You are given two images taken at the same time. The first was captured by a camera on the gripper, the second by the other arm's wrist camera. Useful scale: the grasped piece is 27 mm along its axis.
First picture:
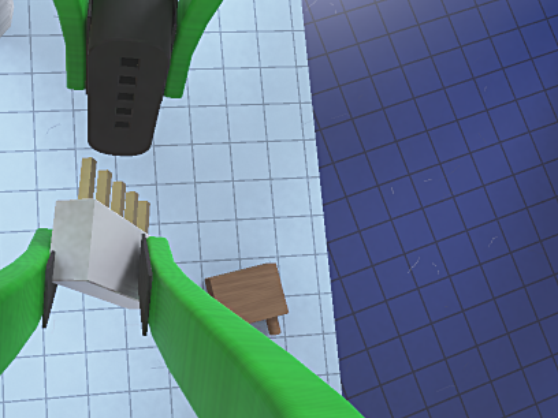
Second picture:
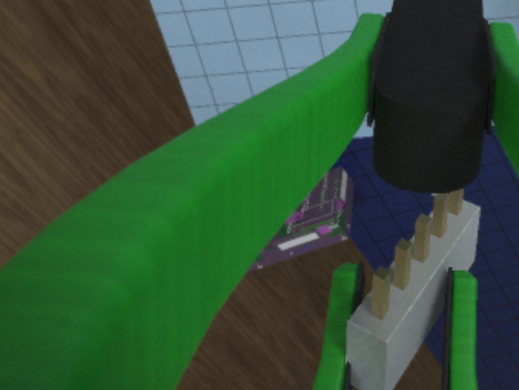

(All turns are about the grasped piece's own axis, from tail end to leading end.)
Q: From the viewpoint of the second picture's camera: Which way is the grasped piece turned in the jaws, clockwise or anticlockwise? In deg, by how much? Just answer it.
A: Clockwise, 26°
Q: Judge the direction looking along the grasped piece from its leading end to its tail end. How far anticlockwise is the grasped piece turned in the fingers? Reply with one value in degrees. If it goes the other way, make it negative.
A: -26
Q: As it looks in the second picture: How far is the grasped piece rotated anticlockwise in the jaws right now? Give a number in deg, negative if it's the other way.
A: -26
